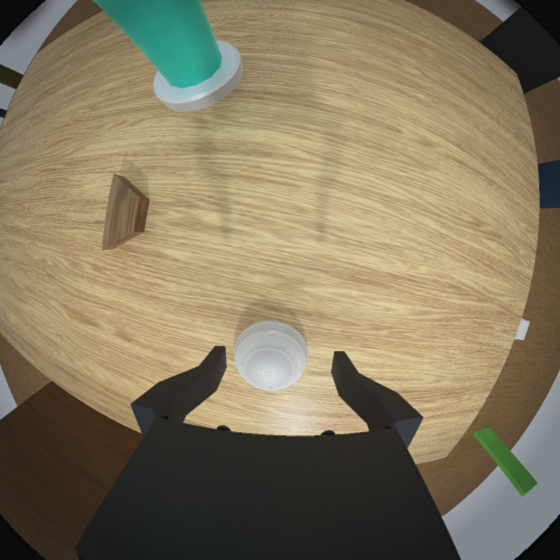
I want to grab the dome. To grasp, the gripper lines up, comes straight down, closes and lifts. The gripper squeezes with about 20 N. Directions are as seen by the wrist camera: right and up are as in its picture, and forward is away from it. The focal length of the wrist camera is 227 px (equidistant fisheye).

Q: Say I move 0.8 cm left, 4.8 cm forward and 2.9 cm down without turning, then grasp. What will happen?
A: It slips out of the fingers as they lift.

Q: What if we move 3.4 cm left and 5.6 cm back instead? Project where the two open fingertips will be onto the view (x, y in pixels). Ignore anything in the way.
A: (130, 388) and (278, 413)

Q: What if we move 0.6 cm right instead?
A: (235, 358) and (341, 361)
